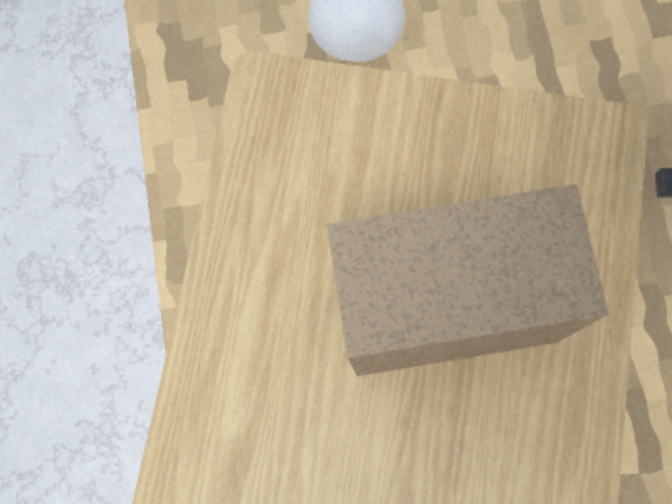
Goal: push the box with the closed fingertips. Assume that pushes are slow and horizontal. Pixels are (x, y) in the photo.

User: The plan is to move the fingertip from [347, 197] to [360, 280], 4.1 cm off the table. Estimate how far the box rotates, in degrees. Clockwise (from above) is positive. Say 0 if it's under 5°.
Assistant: -17
